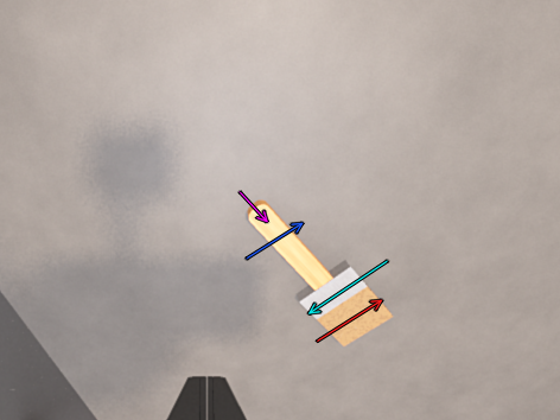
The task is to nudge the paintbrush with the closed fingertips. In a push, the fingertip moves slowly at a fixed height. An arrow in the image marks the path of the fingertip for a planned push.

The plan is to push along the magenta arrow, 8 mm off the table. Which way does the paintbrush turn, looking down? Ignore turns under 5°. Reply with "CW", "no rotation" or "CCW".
no rotation
